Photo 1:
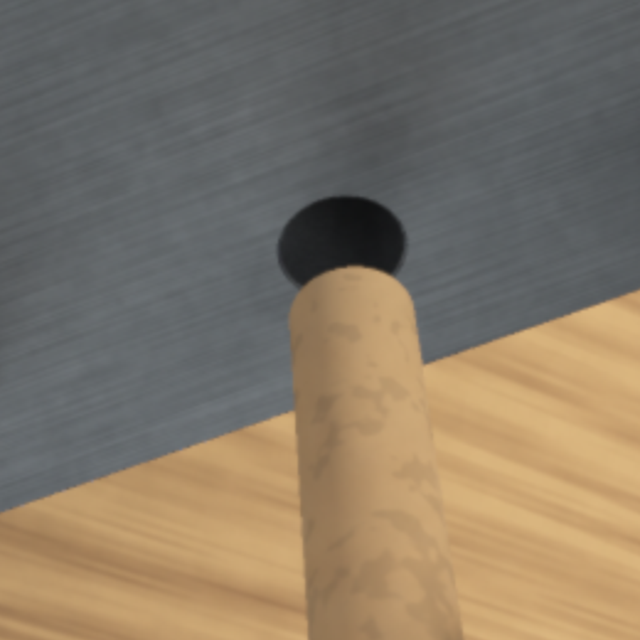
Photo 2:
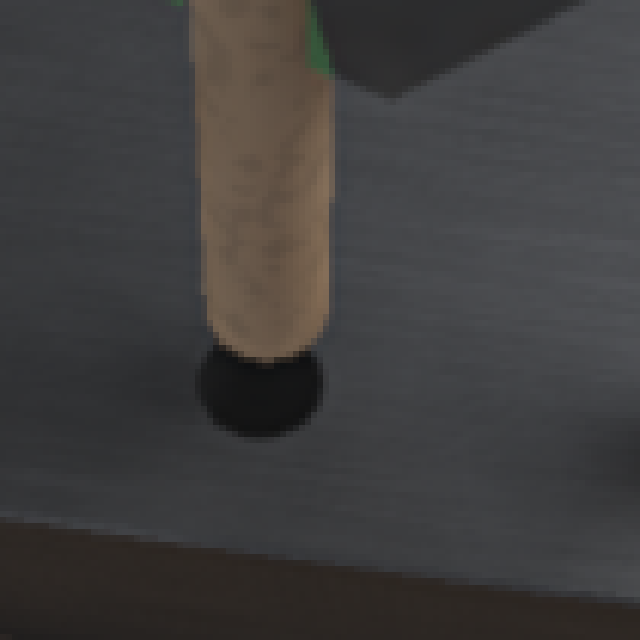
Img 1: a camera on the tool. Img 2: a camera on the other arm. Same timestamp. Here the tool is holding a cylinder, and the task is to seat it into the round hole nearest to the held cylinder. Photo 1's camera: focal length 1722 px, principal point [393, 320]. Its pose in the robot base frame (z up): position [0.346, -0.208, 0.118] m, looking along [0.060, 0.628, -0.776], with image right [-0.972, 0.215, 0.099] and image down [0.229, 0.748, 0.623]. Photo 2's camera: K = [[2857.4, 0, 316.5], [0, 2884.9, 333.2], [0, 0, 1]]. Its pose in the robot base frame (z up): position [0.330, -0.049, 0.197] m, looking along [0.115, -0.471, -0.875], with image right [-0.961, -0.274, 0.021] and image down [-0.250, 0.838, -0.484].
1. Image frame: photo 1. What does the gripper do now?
Shift the cylinder 1.0 mm away from the camera. Then slide it straight in.
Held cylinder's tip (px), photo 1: [351, 317]
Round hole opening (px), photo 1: [342, 249]
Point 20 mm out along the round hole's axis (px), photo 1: [367, 445]
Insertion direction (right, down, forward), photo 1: [-0.10, -0.62, 0.78]
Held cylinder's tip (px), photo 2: [267, 305]
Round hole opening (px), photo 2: [260, 380]
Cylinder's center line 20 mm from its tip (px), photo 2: [264, 138]
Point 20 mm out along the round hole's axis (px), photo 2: [261, 230]
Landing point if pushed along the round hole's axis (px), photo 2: [266, 368]
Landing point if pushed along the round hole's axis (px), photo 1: [341, 237]
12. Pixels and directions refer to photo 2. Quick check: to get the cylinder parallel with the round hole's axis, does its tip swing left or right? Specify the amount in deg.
Left, 1 degree
